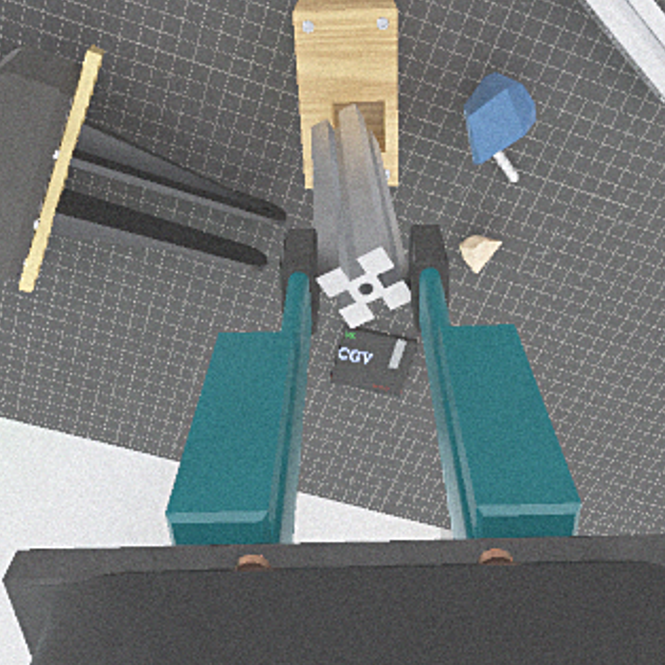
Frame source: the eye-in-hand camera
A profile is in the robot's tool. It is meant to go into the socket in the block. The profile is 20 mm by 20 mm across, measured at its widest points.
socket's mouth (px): (359, 127)
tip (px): (345, 135)
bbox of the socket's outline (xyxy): [331, 100, 386, 153]
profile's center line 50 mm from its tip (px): (353, 194)
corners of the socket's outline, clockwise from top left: (331, 102), (385, 100), (386, 152), (333, 153)
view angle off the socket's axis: 18°
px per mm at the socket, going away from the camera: 2.3
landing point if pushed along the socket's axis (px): (345, 127)
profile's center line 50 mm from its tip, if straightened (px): (343, 182)
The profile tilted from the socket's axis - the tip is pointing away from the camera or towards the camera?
towards
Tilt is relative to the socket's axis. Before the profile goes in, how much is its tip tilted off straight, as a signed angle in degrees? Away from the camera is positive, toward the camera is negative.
-5°
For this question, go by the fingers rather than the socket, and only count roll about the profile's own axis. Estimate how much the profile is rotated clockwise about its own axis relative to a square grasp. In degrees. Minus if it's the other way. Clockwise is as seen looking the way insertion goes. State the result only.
-27
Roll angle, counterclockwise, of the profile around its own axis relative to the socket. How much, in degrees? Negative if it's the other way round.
27
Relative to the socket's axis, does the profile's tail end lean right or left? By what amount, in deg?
right, 4°
